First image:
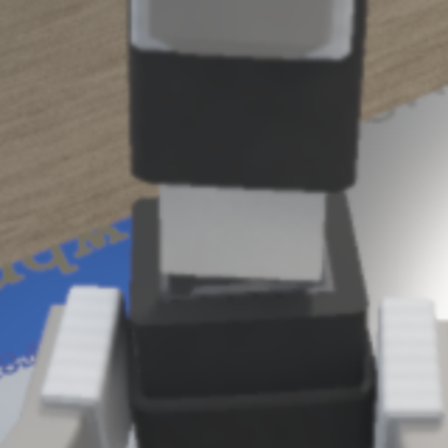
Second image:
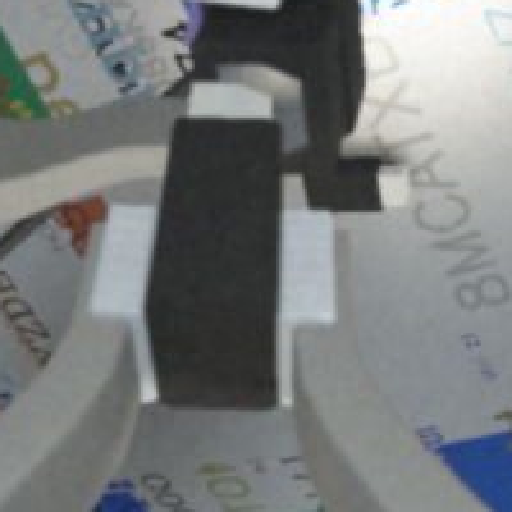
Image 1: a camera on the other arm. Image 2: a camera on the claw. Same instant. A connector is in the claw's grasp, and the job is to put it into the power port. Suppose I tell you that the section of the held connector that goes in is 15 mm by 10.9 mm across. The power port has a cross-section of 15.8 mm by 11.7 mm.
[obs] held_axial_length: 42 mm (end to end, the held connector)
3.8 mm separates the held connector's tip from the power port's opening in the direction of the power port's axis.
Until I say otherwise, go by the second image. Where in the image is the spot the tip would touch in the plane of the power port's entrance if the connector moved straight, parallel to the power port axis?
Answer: [240, 109]

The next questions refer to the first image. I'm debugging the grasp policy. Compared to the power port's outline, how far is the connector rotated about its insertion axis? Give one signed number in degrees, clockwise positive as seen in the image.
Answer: 6.6°

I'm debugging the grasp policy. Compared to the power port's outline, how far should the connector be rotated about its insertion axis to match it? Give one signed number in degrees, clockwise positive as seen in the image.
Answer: -6.6°

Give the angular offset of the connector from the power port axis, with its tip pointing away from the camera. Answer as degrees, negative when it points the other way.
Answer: -10.5

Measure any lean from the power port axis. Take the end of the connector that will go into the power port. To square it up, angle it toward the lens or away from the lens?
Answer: Away from the lens

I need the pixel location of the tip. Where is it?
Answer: [244, 248]

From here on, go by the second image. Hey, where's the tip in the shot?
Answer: [233, 125]

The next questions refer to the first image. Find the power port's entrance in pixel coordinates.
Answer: [244, 252]

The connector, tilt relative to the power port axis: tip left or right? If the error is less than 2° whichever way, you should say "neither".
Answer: left

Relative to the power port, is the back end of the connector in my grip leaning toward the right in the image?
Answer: Yes

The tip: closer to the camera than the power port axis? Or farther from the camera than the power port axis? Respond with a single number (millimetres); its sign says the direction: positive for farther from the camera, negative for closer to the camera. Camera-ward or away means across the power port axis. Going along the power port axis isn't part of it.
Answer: -3.5

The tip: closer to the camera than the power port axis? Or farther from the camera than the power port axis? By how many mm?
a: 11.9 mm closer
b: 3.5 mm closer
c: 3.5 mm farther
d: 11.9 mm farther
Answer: b

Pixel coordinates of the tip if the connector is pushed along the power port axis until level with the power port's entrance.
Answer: [245, 275]

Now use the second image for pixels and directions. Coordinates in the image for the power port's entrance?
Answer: [263, 111]

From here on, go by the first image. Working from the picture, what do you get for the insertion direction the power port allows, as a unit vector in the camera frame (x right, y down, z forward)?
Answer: [-0.04, 0.87, 0.49]

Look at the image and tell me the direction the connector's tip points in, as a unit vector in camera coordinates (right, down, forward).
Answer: [-0.07, 0.94, 0.32]

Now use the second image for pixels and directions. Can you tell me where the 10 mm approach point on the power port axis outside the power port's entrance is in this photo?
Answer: [247, 153]

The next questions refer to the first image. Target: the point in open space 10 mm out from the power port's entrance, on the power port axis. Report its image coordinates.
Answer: [241, 177]

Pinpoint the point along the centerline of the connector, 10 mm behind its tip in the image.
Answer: [245, 159]

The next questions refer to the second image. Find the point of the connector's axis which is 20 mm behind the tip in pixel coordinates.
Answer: [225, 223]
